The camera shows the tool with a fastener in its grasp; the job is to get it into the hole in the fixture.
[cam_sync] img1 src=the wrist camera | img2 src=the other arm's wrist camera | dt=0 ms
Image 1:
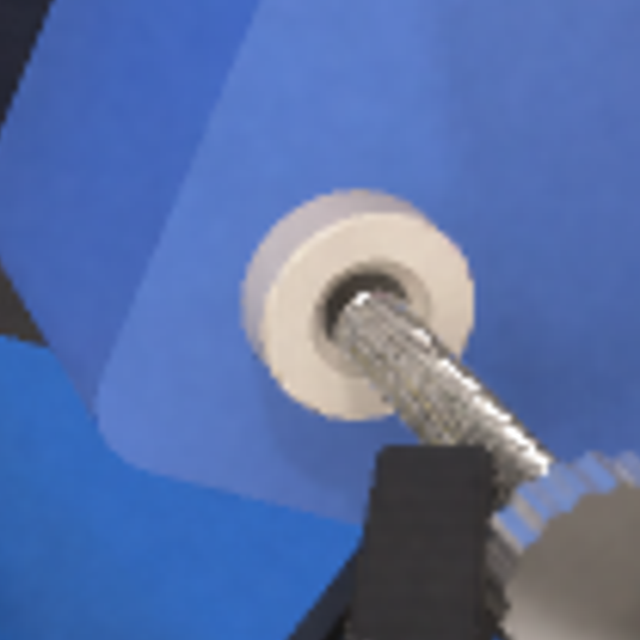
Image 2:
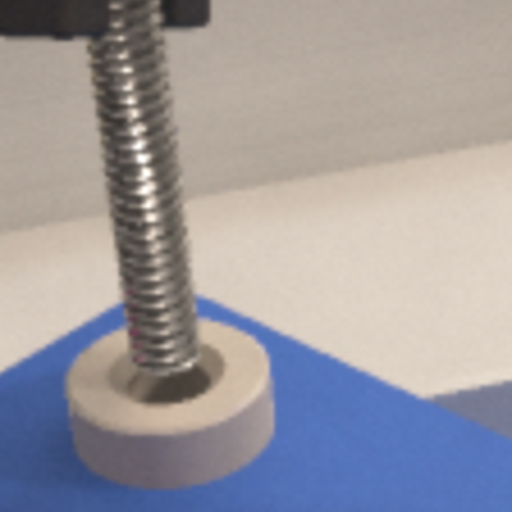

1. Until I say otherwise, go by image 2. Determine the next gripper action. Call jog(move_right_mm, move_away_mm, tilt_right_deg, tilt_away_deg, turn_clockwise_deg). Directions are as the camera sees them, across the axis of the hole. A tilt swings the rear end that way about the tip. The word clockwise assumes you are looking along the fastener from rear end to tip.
jog(-0.1, -0.3, 0, 0, 0)
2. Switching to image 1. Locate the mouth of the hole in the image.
(372, 319)
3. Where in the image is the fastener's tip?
(372, 326)
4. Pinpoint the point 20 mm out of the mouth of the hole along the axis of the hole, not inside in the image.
(469, 425)
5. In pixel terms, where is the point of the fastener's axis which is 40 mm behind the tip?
(590, 563)
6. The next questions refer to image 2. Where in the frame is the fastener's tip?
(166, 357)
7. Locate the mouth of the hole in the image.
(166, 371)
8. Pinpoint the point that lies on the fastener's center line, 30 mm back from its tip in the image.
(123, 24)
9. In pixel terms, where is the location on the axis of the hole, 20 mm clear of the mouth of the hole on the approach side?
(138, 156)
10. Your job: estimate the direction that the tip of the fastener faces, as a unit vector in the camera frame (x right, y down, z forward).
[0.07, 0.85, 0.53]
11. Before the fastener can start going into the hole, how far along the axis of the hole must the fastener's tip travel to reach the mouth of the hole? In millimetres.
1.1 mm
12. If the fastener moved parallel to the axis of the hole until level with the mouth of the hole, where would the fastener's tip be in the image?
(167, 368)
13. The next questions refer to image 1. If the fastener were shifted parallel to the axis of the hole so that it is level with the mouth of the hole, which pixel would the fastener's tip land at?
(367, 320)
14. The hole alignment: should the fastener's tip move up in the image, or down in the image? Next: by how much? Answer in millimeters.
0.0 mm
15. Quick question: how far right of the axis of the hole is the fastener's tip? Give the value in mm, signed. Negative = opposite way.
-0.4
